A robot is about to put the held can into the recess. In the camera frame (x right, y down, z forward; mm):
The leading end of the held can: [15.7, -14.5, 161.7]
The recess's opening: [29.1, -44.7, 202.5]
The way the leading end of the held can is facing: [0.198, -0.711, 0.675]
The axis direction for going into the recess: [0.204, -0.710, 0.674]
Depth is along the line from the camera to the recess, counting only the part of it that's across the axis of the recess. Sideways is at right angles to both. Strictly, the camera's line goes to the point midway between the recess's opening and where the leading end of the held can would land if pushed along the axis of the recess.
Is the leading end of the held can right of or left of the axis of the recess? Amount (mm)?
Left, 3.5 mm
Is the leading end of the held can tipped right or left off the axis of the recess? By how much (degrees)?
Left, 0.3°
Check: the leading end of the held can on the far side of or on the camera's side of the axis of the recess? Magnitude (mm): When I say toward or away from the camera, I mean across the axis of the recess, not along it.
Camera's side, 8.6 mm
